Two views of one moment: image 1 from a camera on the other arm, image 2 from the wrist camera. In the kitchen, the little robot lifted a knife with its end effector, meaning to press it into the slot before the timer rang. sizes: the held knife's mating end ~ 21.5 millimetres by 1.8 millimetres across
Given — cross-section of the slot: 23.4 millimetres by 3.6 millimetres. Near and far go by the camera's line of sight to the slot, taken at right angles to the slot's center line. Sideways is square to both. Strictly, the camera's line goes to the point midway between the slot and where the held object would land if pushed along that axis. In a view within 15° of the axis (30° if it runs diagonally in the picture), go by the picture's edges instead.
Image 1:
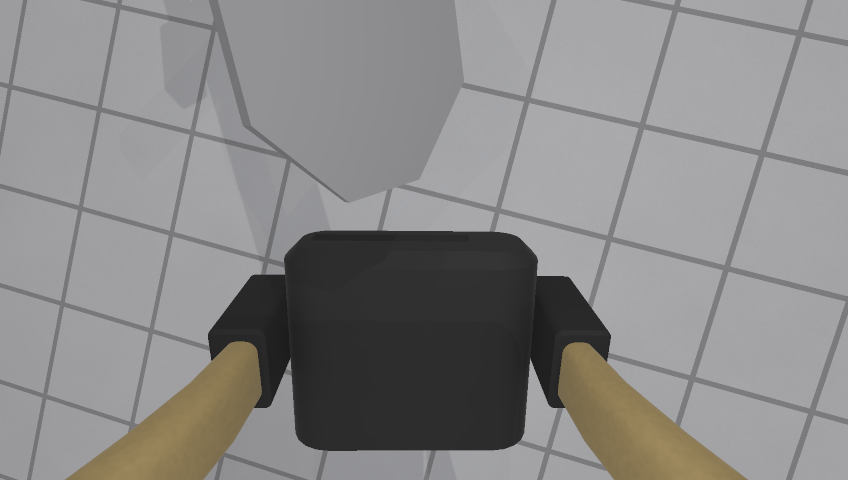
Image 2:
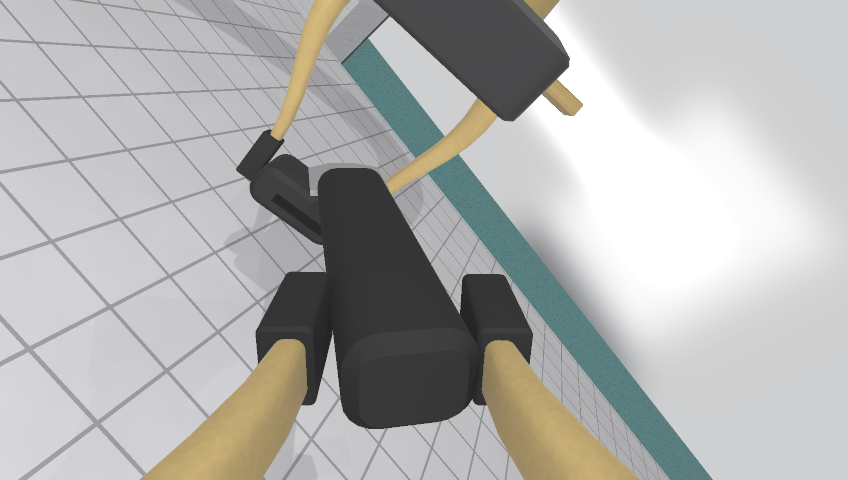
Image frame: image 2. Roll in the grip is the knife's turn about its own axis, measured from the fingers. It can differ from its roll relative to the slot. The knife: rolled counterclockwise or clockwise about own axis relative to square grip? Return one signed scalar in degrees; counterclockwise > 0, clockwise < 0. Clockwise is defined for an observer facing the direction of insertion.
-1

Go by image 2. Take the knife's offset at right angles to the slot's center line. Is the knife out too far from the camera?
No

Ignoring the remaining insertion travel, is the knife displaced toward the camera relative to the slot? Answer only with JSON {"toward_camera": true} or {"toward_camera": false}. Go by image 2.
{"toward_camera": true}

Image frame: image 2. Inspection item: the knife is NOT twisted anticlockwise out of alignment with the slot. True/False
False

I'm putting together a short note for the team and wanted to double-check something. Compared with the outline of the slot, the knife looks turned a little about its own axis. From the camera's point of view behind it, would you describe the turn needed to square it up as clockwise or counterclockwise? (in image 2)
Clockwise

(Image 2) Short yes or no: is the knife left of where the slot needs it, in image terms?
No

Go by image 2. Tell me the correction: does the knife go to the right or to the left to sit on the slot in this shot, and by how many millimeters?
To the left, 3 millimeters

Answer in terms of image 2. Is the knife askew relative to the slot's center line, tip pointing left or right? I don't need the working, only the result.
Left

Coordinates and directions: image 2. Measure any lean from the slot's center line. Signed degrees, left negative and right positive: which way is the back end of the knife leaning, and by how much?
+10°

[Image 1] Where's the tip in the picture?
(383, 190)

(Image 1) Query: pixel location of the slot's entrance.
(391, 237)

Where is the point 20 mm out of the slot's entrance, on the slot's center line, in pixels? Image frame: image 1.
(390, 99)

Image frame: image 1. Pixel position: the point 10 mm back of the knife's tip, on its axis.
(362, 76)

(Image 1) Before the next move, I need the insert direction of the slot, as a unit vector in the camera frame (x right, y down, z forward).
[-0.01, 0.96, 0.28]

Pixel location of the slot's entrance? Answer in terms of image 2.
(300, 216)

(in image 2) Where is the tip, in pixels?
(341, 164)

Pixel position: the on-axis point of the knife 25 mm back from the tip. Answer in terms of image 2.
(347, 184)

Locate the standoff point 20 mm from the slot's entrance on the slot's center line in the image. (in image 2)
(289, 233)

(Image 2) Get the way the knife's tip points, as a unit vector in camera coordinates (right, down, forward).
[-0.22, -0.37, 0.90]

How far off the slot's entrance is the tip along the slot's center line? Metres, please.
0.012 m

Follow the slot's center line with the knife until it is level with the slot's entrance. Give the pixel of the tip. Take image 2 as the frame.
(344, 157)

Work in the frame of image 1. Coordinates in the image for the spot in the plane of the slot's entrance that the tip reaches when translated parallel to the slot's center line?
(384, 311)
